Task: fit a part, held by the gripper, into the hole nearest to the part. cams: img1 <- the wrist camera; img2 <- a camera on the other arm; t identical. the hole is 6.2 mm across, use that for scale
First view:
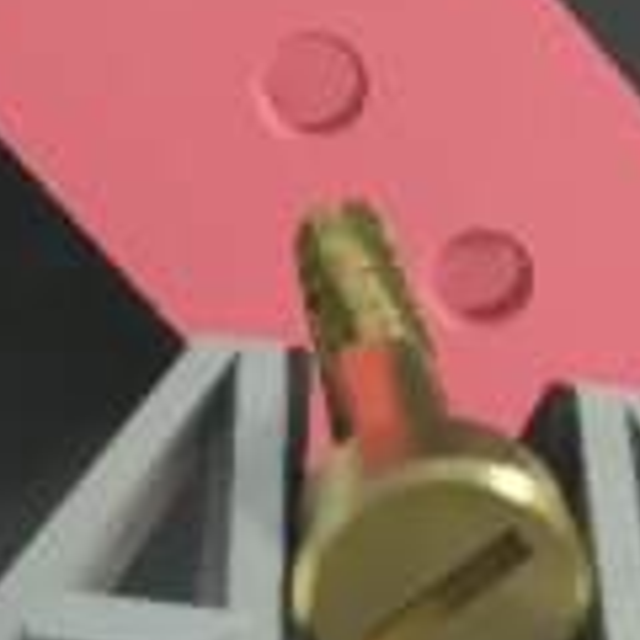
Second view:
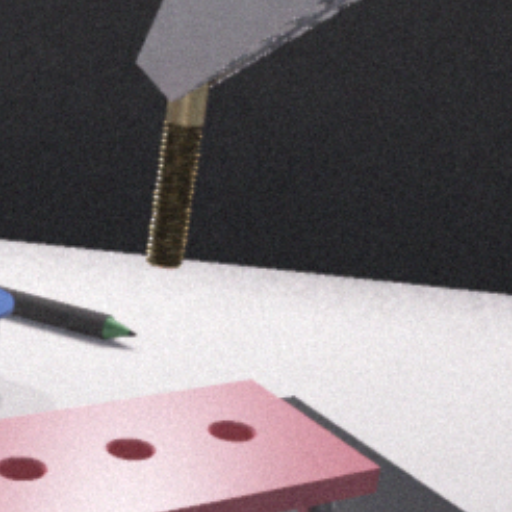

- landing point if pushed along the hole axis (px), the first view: (322,123)
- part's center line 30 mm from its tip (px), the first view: (421,524)
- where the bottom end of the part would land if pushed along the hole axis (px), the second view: (147,449)

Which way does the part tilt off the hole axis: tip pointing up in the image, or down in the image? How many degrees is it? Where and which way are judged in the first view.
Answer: up, 2 degrees

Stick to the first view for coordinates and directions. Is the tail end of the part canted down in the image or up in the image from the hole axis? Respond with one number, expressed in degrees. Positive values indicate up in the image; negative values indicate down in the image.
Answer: -2
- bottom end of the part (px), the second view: (164,263)
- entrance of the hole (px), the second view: (130,449)

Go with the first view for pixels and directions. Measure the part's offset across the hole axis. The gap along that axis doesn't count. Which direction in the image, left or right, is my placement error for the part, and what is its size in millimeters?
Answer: Right, 0.8 mm

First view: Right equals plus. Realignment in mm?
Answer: -0.8 mm
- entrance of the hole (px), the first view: (310,88)
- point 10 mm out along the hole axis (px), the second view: (136,382)

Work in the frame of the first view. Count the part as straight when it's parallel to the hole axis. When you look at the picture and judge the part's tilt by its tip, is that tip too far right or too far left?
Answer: The tip is too far left.

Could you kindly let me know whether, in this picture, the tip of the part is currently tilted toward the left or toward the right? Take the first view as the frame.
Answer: The tip is tilted toward the left.

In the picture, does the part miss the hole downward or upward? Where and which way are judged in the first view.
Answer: It misses downward in the picture.

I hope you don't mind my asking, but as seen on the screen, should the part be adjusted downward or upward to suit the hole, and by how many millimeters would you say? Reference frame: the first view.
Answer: Upward, 2.3 mm
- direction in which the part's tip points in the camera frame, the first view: [0.03, -0.33, 0.94]
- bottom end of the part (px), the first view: (342,243)
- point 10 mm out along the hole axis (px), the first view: (316,123)
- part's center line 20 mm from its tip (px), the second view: (185,110)
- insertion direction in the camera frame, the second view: [-0.06, 0.92, 0.40]

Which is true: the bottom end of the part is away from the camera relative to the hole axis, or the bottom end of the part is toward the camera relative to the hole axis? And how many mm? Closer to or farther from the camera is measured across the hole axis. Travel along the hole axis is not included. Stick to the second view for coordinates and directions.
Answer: away, 0.4 mm
